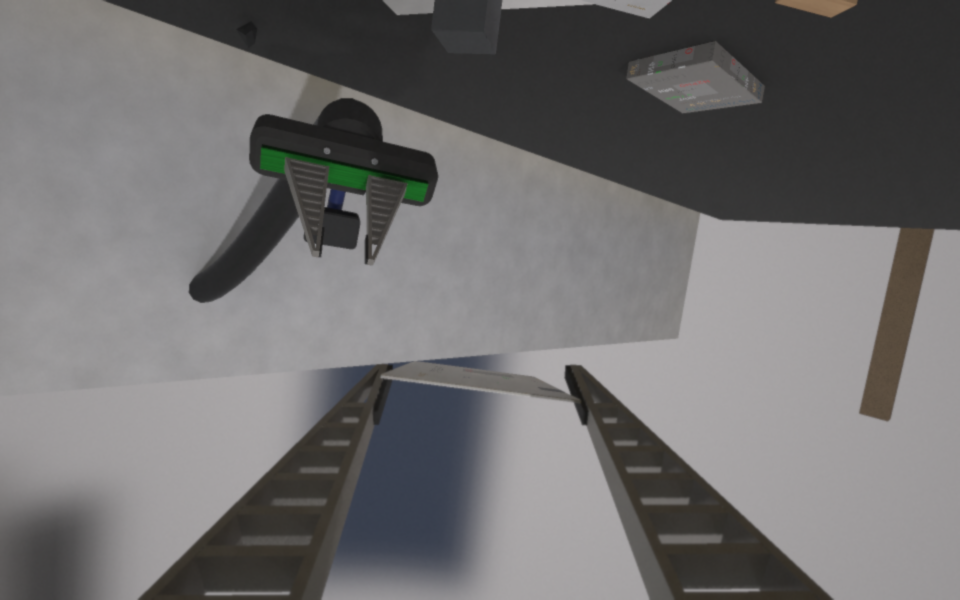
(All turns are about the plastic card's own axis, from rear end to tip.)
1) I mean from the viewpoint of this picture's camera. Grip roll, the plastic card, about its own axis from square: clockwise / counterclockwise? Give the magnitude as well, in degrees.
Clockwise, 7.1°
